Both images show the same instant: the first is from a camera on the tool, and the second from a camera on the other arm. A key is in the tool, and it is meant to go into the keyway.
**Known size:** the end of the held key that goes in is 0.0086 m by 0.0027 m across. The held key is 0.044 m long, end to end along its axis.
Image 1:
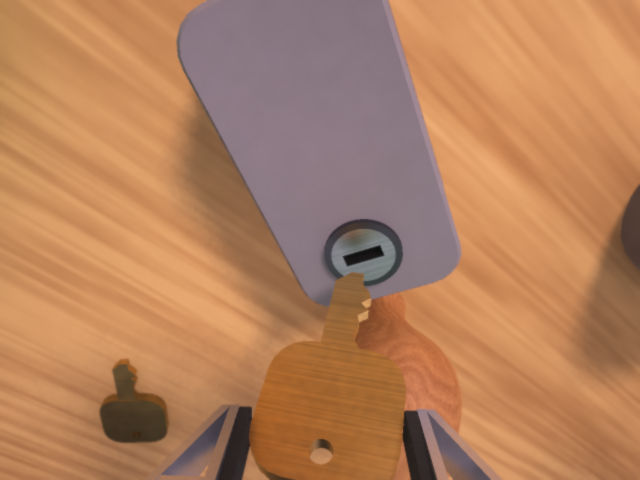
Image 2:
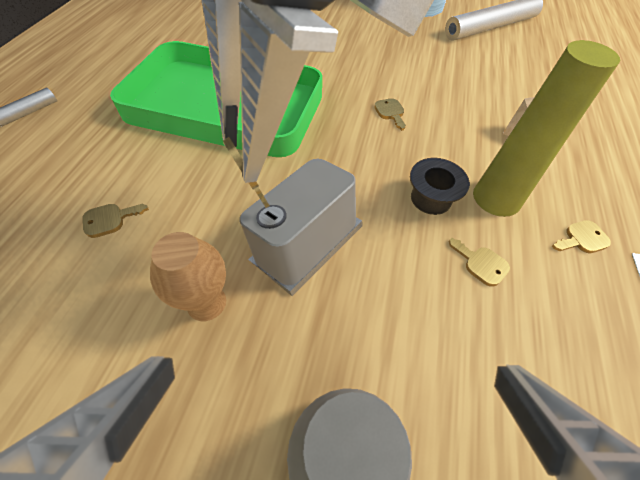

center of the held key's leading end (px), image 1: [357, 276]
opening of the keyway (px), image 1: [363, 255]
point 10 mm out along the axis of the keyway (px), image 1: [364, 283]
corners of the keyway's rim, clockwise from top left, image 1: [342, 256], [380, 244], [384, 255], [347, 266]
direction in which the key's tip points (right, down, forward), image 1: [0.21, -0.70, 0.69]
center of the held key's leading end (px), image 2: [267, 205]
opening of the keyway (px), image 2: [271, 215]
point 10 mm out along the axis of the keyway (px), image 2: [267, 203]
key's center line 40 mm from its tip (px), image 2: [232, 149]
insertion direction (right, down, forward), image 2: [0.07, 0.63, 0.77]
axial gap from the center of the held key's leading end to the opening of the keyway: 7 mm
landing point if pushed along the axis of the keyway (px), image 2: [269, 214]
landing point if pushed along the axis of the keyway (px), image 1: [357, 257]
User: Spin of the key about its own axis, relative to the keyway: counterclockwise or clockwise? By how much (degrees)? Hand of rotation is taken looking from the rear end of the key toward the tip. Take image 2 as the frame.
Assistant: clockwise, 22 degrees
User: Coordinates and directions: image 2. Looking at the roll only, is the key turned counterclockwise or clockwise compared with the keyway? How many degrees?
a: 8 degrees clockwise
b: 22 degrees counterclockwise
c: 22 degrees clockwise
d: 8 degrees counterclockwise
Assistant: c
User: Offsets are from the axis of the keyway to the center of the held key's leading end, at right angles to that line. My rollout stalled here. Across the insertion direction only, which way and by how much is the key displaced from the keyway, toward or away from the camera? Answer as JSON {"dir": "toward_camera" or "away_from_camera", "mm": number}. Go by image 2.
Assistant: {"dir": "away_from_camera", "mm": 1}
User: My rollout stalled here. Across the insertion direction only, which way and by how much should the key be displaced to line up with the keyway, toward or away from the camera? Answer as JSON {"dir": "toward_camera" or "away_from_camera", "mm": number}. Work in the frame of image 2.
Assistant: {"dir": "toward_camera", "mm": 1}
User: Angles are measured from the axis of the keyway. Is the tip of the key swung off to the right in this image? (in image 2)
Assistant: Yes.
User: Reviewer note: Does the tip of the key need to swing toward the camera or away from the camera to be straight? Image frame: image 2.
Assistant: The tip needs to swing 7° away from the camera.
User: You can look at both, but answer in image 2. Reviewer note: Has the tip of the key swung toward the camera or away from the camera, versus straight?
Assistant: The tip has swung 7° toward the camera.
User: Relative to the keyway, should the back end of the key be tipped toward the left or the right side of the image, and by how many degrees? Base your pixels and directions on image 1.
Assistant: Toward the right side, 10 degrees
